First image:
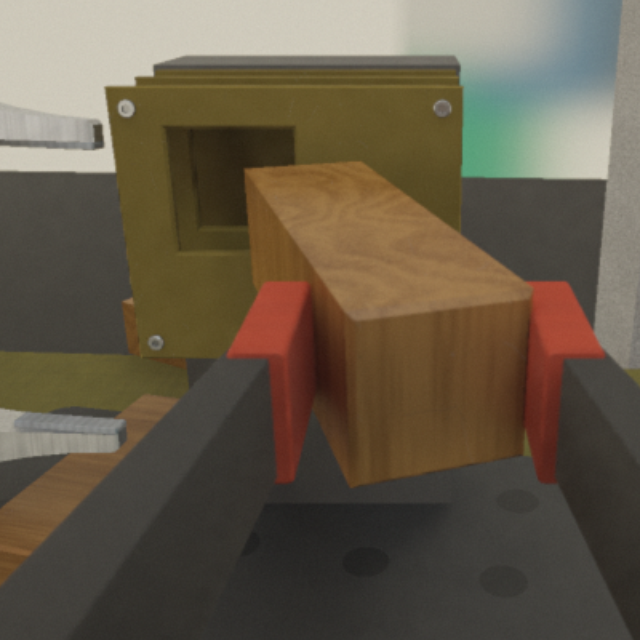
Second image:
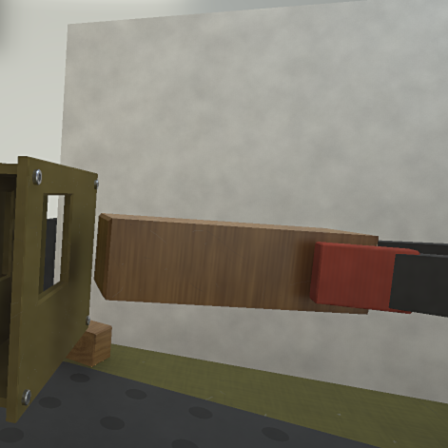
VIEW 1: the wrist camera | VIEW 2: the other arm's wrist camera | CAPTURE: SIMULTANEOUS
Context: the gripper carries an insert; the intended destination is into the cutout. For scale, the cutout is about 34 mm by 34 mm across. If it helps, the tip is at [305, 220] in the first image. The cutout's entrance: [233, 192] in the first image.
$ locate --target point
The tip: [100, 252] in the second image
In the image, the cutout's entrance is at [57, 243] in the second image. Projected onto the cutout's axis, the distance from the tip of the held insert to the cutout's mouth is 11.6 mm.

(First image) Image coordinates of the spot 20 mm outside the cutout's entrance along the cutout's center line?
[217, 210]
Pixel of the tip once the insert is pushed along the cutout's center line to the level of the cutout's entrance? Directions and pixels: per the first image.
[310, 210]
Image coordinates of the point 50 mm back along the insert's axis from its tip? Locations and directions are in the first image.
[355, 283]
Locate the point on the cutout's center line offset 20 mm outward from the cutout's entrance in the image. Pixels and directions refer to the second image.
[113, 249]
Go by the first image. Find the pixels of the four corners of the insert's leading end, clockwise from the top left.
[248, 172], [355, 165], [357, 265], [256, 276]
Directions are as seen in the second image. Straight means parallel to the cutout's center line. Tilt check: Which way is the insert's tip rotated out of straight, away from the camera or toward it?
The tip is rotated 19° toward the camera.
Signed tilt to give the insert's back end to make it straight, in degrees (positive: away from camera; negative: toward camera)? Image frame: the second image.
-19°
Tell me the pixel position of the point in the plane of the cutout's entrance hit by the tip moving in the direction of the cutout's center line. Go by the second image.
[72, 250]
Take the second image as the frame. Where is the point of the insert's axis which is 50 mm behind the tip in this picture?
[223, 260]
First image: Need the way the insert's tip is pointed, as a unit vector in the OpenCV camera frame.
[-0.33, -0.36, 0.87]
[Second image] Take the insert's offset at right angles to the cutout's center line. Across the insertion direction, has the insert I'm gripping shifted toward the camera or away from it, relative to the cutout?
It has shifted away from the camera.
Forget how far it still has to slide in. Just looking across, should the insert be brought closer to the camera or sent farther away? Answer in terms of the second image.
closer
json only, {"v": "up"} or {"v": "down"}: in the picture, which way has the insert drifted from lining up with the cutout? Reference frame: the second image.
{"v": "down"}
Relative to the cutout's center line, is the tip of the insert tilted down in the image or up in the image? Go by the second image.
down
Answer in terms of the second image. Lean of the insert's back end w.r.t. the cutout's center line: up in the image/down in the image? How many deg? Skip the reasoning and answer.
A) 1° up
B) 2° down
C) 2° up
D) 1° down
C
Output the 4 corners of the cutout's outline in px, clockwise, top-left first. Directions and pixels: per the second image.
[44, 195], [72, 195], [67, 281], [38, 302]
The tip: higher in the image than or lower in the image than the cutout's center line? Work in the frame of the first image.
lower
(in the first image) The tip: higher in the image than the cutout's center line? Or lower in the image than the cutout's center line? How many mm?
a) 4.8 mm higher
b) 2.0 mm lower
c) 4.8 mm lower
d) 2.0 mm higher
c
